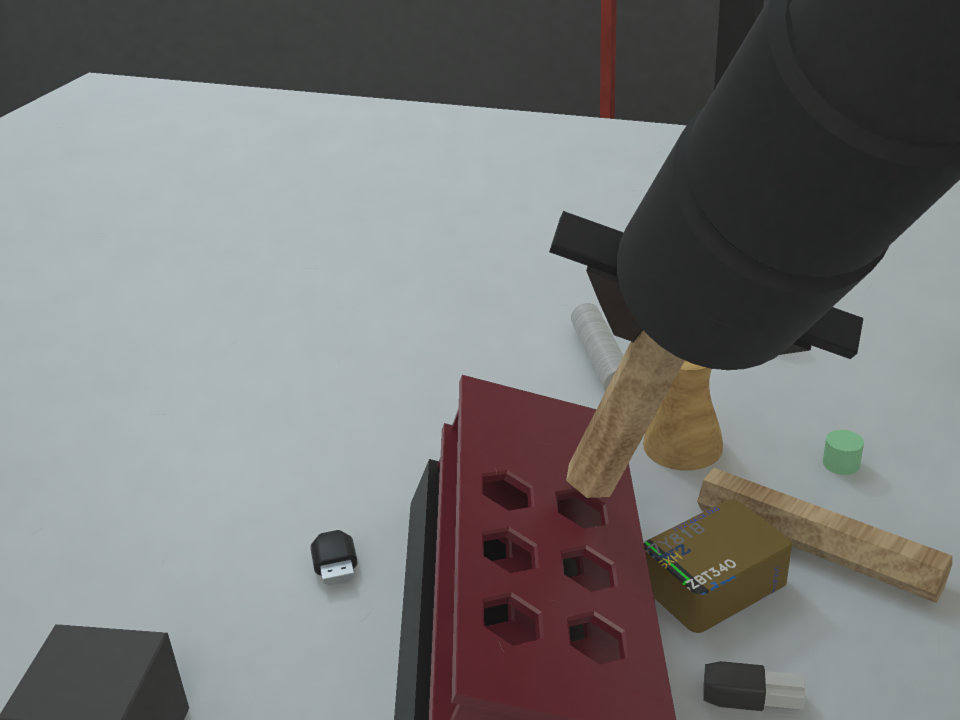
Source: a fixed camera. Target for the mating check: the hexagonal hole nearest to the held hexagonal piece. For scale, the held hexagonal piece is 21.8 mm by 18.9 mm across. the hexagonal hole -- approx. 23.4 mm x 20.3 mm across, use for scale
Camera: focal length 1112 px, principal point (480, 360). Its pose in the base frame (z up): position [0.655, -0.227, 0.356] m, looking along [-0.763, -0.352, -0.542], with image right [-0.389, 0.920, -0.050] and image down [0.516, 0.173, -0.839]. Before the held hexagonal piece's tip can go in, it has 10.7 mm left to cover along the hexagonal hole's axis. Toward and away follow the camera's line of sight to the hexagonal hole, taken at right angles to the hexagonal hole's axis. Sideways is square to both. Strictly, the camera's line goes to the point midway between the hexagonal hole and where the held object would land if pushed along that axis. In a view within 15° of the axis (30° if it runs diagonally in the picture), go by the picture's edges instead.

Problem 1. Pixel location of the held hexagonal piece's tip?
(589, 480)
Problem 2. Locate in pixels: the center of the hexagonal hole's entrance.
(581, 507)
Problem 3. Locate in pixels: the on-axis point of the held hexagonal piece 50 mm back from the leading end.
(637, 389)
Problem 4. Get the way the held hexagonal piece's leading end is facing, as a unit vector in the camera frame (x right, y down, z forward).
[-0.31, 0.75, 0.58]
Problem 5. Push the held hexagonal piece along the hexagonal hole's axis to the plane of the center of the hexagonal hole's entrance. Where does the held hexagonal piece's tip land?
(580, 499)
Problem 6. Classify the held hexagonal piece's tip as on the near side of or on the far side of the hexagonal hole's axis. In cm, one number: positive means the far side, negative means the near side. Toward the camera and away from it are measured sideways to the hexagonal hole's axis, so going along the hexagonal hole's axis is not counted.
0.47
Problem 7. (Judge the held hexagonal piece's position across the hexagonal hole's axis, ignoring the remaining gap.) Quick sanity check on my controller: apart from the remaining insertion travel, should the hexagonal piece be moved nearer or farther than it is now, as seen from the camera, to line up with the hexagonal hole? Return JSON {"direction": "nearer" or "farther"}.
{"direction": "nearer"}
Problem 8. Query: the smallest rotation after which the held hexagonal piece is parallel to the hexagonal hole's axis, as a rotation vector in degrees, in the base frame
[2, -4, 2]
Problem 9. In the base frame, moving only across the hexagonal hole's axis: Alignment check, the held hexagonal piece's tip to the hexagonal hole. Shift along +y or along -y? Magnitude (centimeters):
+y, 0.22 cm
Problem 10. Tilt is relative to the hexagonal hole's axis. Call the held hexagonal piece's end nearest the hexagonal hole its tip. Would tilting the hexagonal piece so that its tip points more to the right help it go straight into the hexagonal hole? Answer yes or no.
yes
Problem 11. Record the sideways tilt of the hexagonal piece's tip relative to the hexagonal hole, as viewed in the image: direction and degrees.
Left, 2°
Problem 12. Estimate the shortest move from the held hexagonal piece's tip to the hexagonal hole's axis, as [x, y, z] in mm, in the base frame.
[4.6, 2.2, -0.1]
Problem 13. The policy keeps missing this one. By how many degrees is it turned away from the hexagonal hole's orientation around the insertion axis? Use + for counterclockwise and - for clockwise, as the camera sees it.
-9°
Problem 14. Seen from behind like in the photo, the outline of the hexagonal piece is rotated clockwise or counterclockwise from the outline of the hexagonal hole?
clockwise
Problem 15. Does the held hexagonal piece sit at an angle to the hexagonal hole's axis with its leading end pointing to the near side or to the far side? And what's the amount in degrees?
Far side, 4°
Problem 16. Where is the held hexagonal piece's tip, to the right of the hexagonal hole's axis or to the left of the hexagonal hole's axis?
Left
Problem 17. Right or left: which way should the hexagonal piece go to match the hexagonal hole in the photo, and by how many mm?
Right, 2.0 mm
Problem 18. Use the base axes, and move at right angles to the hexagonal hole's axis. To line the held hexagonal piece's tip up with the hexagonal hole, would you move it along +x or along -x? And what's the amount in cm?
+x, 0.46 cm
